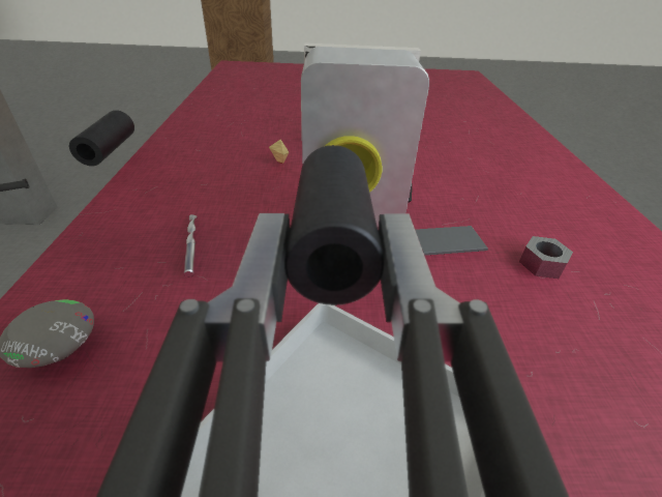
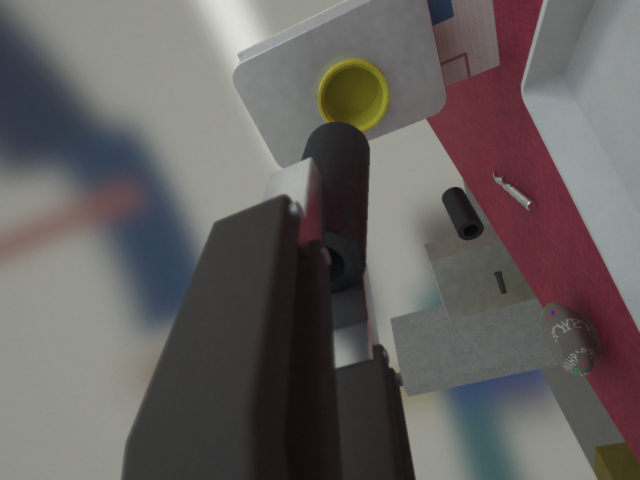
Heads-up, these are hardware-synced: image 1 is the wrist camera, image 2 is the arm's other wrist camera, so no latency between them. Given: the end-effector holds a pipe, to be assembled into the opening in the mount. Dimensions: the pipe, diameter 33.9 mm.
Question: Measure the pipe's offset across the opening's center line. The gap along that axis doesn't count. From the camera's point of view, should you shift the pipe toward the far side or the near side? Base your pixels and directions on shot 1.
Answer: The far side
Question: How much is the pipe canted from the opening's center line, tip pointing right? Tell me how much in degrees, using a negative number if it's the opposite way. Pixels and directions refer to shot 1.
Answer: -1
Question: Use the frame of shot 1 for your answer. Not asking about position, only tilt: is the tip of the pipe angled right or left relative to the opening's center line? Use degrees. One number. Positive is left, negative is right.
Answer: 1
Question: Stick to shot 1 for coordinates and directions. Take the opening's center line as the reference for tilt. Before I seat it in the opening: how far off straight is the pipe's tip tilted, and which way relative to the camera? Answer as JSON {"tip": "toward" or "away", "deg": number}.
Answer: {"tip": "away", "deg": 7}
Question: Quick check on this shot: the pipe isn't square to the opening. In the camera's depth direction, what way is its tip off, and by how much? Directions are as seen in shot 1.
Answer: Away from the camera, 7°
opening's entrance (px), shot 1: [348, 171]
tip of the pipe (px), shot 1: [333, 177]
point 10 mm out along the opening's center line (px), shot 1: [349, 178]
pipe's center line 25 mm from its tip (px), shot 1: [333, 196]
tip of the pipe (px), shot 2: [337, 152]
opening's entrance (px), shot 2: [353, 99]
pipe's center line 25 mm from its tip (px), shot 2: [333, 177]
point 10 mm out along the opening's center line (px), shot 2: [355, 105]
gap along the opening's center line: 3.74 cm
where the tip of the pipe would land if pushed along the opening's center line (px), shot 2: [335, 126]
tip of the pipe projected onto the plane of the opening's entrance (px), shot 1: [332, 147]
